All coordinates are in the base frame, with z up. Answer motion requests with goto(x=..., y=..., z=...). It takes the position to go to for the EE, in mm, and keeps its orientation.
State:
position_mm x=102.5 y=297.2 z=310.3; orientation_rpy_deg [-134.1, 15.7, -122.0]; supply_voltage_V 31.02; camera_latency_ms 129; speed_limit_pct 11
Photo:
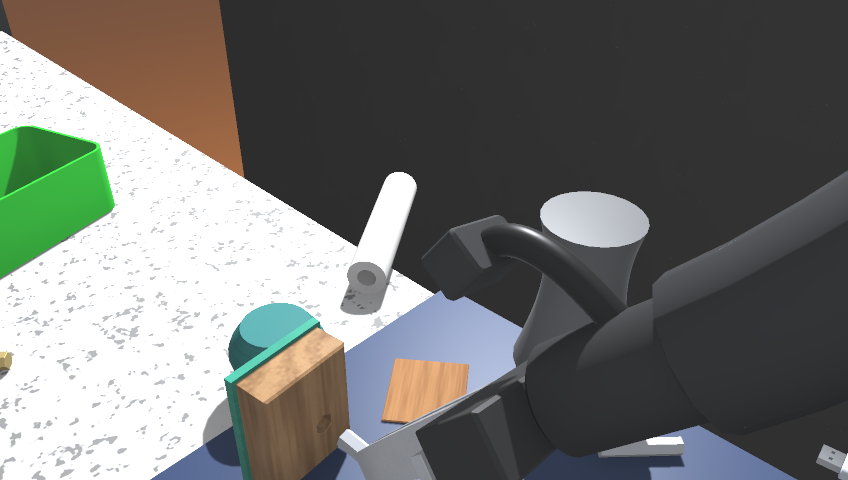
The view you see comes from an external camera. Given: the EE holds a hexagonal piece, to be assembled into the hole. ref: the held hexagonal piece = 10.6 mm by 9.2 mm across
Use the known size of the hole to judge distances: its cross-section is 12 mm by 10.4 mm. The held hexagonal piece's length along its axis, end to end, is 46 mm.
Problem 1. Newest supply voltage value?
31.02 V

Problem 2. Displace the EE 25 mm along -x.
goto(x=77.5, y=297.2, z=310.3)
